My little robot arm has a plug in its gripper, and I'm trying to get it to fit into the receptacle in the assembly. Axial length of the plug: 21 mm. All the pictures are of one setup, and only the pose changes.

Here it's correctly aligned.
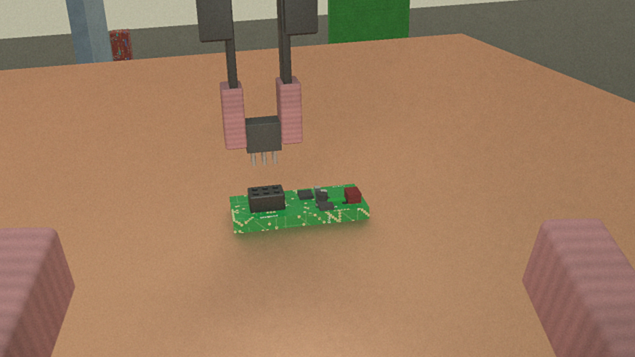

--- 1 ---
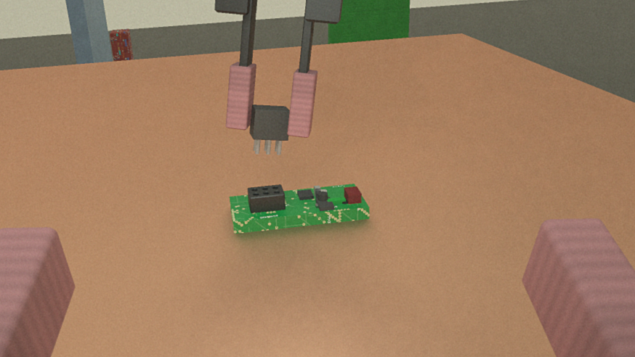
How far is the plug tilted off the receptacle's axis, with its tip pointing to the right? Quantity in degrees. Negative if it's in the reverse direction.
-8

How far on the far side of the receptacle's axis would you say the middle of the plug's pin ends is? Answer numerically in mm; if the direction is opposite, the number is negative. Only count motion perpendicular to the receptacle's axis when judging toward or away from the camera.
-5.6

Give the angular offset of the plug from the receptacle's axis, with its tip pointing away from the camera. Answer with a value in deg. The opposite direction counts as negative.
-6

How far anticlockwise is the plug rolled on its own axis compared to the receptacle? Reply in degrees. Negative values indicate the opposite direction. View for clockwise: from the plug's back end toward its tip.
3

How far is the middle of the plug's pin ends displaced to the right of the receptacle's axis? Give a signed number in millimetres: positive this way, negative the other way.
1.7

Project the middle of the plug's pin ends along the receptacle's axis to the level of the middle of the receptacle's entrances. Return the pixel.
(269, 195)

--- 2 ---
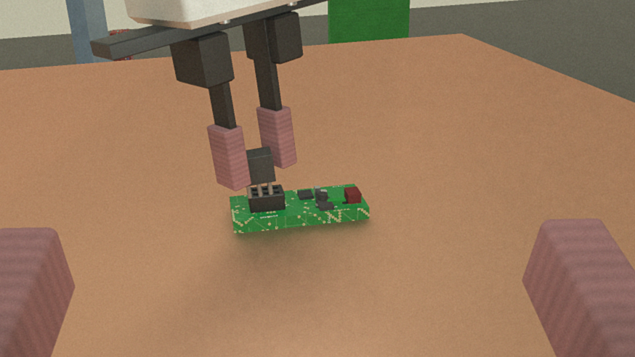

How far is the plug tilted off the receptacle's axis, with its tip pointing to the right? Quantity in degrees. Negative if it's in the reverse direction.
5

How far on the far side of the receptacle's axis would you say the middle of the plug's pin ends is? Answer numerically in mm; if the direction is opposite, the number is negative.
-4.7

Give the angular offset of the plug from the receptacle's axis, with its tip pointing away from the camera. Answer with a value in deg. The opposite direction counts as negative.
1

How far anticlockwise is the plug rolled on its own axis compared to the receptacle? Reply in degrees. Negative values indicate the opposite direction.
0

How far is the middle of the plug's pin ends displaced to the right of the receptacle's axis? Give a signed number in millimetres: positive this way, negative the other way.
-2.8

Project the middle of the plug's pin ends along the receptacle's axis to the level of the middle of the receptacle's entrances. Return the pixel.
(260, 195)

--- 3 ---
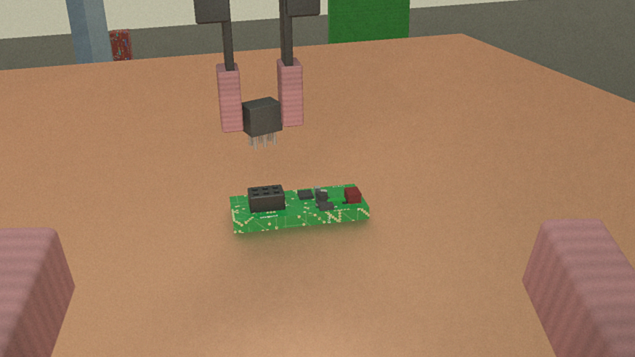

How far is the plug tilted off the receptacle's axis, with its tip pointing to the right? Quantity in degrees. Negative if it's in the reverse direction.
0

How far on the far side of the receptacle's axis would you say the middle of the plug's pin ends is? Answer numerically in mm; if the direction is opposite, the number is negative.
1.8

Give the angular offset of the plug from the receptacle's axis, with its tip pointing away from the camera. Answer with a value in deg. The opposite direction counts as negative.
3

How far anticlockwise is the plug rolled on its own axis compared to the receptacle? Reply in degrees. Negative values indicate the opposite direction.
20

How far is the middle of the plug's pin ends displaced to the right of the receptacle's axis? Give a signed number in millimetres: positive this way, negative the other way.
-0.1

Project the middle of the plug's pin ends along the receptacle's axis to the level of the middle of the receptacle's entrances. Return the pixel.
(265, 189)

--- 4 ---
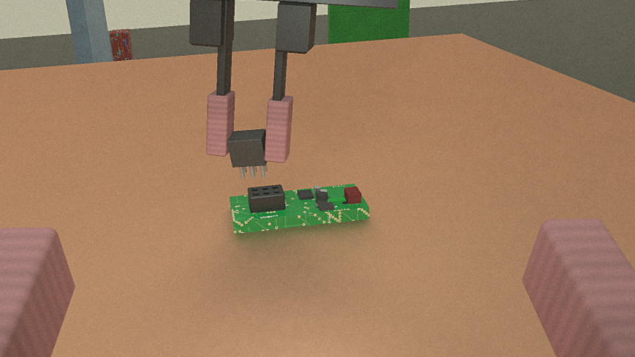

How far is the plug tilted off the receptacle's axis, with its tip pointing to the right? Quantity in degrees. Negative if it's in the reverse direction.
7

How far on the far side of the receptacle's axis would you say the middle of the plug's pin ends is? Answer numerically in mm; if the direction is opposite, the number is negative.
-0.9

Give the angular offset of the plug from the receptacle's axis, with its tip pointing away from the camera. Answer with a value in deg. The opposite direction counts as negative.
5

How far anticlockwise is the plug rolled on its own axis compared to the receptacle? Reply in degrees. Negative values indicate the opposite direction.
-18

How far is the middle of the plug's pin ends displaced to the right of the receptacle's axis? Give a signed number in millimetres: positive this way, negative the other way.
-5.0

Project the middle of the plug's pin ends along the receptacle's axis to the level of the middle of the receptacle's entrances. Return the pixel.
(255, 192)
